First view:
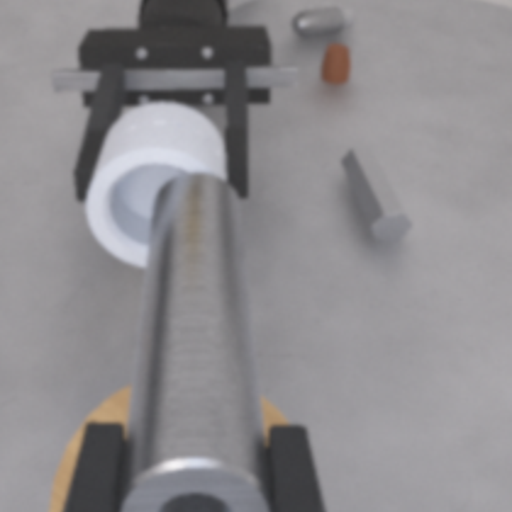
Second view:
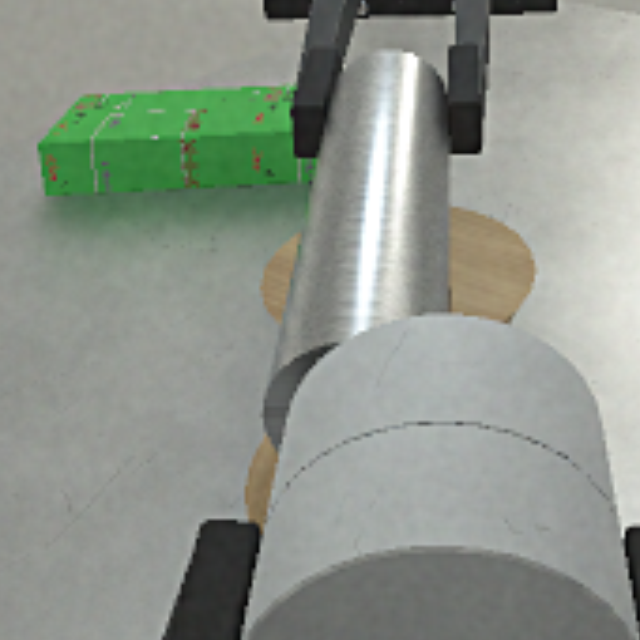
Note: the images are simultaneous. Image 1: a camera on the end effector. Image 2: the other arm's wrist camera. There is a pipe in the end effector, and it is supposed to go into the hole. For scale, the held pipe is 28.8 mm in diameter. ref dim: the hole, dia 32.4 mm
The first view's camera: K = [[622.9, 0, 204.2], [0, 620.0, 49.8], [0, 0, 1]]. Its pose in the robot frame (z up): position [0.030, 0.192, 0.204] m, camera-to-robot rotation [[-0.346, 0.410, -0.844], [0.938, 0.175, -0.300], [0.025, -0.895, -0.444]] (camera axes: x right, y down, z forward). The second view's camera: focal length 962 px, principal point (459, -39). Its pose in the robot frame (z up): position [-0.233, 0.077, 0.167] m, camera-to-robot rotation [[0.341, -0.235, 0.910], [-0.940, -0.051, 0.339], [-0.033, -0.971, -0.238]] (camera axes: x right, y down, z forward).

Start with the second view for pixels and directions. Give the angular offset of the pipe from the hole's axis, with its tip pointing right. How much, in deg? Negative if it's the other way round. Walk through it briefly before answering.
Tip at (357, 416)
50 mm back along its center line: (378, 218)
If it were straight, that would be at (381, 218)
The difference has a component of 3.7 px left
At about 5.0 px/mm, that's 3.7 / 5.0 = 0.7 mm
Its rear end leans asin(0.7 / 50) = 1° that way, so its tip points right
Answer: 1
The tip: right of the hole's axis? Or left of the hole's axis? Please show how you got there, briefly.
Tip at (357, 416), hole at (444, 442)
Gap along the axis ≈ 2.7 mm
Pushed straight in, it lands at (355, 431)
Its miss has a component of 89.1 px left
Scale that way ≈ 6.69 px/mm
Offset = 89.1 / 6.69 = 13.3 mm
Answer: left
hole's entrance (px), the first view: (157, 210)
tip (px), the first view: (196, 209)
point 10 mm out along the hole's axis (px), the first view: (154, 228)
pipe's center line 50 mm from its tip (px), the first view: (195, 322)
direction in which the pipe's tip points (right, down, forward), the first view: [-0.01, -0.34, 0.94]
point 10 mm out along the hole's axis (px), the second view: (445, 390)
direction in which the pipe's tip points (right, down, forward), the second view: [0.02, 0.35, -0.94]
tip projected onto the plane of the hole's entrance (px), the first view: (196, 204)
